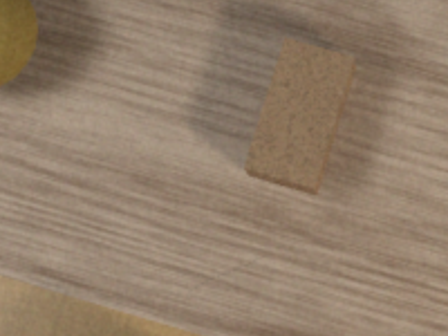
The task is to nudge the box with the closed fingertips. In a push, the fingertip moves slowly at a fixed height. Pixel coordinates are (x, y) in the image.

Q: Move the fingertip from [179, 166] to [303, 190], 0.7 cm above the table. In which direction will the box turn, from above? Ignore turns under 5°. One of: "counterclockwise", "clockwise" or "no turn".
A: counterclockwise
